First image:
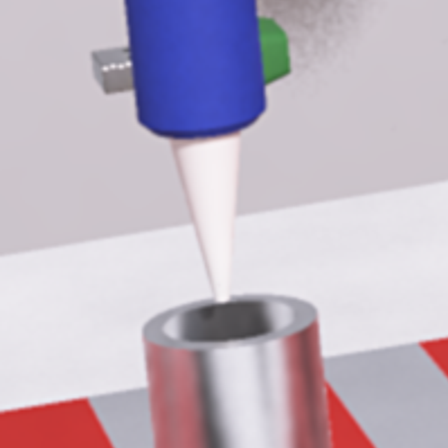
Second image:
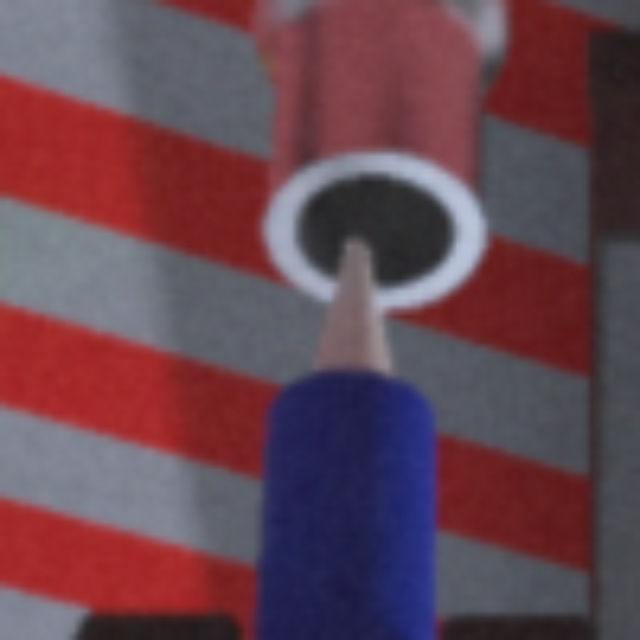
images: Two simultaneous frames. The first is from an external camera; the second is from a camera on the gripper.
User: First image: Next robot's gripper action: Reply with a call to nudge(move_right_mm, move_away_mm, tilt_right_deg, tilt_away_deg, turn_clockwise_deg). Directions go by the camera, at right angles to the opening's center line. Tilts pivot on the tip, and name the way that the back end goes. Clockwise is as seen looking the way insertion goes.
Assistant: nudge(0.4, -1.2, 0, 0, 0)
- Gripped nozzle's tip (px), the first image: (222, 299)
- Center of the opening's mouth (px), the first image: (229, 321)
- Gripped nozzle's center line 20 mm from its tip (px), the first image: (197, 65)
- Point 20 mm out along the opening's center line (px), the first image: (204, 87)
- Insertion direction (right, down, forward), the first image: [0.09, 0.97, 0.22]
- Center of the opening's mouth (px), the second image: (375, 233)
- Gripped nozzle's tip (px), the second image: (356, 246)
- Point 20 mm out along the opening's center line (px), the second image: (368, 456)
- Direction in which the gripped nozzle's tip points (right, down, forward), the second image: [-0.03, -0.74, 0.67]
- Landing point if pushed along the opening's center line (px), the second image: (356, 230)
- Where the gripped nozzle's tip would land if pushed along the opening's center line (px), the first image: (224, 317)
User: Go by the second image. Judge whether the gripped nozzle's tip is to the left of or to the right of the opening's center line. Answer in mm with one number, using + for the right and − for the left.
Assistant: -1.2
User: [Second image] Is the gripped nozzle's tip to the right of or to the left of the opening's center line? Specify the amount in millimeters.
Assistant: Left, 1.2 mm
